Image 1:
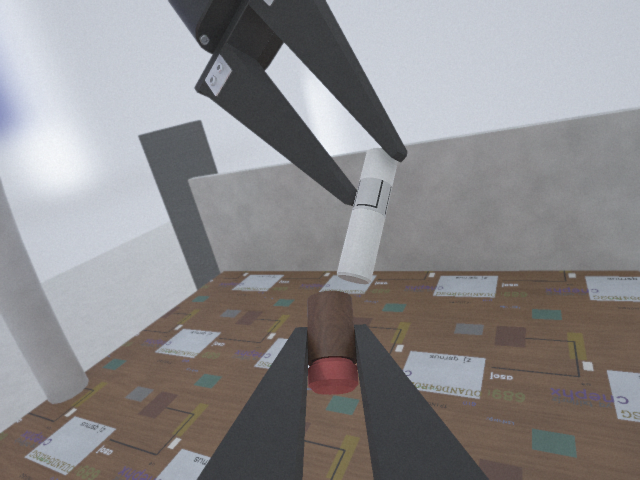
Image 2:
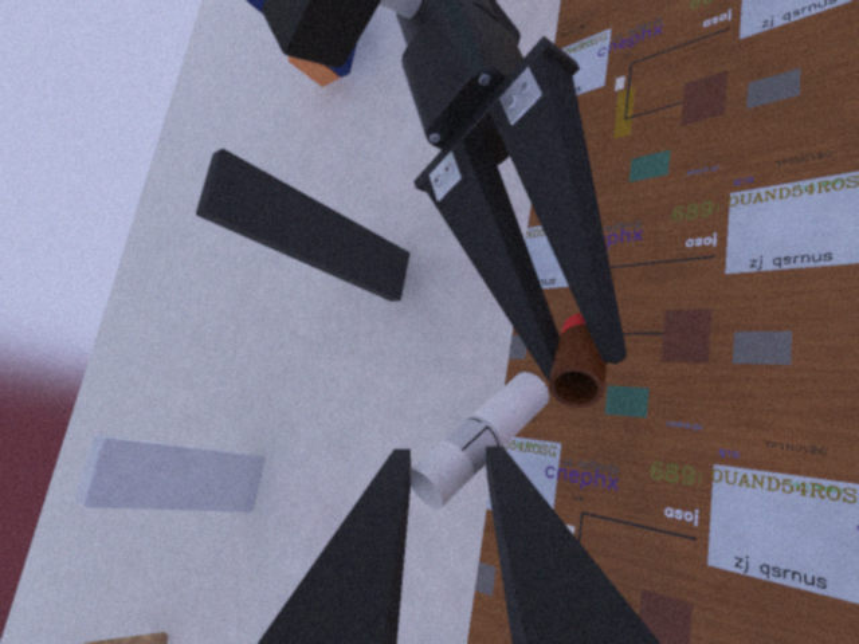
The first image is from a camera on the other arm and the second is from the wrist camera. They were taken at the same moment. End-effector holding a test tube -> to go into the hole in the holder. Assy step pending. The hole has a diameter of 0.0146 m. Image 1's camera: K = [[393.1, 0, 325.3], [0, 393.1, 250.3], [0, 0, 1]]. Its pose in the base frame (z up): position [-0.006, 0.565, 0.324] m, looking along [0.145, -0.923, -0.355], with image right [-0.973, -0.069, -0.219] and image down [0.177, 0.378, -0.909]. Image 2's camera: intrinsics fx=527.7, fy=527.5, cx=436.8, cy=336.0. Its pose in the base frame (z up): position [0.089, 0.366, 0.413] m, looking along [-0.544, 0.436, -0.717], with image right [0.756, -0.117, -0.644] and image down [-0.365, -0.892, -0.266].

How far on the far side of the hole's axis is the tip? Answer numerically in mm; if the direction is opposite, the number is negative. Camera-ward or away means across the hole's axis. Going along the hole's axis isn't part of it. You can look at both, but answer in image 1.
-9.6

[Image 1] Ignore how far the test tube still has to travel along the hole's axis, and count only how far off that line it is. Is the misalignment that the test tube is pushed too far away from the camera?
No

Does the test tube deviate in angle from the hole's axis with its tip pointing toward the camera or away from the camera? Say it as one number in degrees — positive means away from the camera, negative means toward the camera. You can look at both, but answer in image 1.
16

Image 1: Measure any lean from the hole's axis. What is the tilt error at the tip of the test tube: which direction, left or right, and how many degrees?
Left, 17°

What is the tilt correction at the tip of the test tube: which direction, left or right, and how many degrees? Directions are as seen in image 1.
Right, 17°
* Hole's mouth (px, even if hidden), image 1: [329, 300]
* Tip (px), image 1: [353, 279]
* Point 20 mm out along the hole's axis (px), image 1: [327, 258]
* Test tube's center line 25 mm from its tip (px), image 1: [367, 221]
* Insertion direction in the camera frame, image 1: [0.04, 0.85, -0.52]
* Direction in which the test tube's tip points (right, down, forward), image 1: [-0.24, 0.94, -0.24]
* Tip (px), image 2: [533, 388]
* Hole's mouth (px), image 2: [575, 387]
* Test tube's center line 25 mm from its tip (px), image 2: [488, 429]
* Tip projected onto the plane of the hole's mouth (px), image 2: [535, 381]
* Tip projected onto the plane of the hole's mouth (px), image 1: [354, 288]

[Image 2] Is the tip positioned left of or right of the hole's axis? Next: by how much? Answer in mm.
13.9 mm left

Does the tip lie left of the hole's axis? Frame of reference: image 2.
Yes
